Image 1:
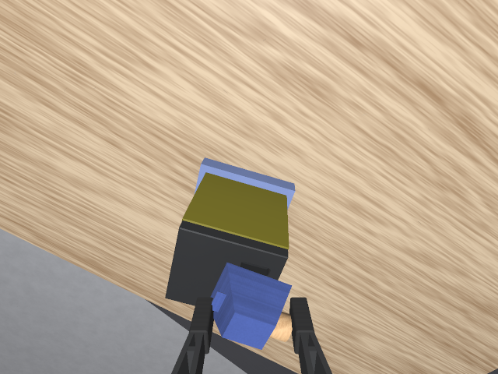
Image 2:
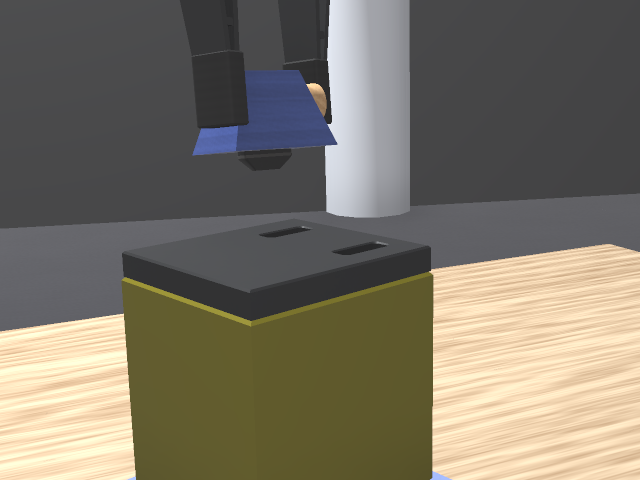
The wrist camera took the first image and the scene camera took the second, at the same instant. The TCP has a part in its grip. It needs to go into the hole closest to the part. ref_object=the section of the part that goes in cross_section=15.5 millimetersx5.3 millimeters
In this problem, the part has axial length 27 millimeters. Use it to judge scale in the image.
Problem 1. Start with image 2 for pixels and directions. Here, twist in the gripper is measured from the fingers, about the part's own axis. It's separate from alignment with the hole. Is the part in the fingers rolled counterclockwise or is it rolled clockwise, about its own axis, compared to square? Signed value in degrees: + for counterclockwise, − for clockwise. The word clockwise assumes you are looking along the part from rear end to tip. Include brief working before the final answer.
Across its tip, its midline runs from (253, 170) to (278, 168)
Square in the fingers, that would run from (257, 170) to (274, 169)
So it's rolled about 23° clockwise
So: -23
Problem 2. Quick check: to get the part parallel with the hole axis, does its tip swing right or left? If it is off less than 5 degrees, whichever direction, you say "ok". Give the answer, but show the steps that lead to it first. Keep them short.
Tip at (266, 169)
20 mm back along its center line: (260, 98)
If it were straight, that would be at (263, 98)
The difference has a component of 3.1 px left
At about 3.58 px/mm, that's 3.1 / 3.58 = 0.9 mm
Its rear end leans asin(0.9 / 20) = 3° that way, so its tip points right
So: ok
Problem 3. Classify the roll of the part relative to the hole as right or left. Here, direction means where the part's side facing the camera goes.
left
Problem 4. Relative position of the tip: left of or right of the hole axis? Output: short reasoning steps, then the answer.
Tip at (266, 169), hole at (286, 231)
Gap along the axis ≈ 17.7 mm
Pushed straight in, it lands at (268, 231)
Its miss has a component of 18.1 px left
Scale that way ≈ 3.49 px/mm
Offset = 18.1 / 3.49 = 5.2 mm
So: left
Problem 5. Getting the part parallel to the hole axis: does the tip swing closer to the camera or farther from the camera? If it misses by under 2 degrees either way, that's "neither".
farther
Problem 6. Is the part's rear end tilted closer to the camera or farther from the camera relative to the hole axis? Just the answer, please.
farther
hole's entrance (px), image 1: (254, 269)
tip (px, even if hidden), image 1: (249, 286)
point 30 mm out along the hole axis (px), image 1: (250, 315)
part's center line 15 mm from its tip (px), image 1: (248, 309)
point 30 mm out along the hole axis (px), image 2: (283, 126)
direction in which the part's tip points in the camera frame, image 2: [0.07, 0.99, 0.09]
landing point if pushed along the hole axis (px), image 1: (252, 261)
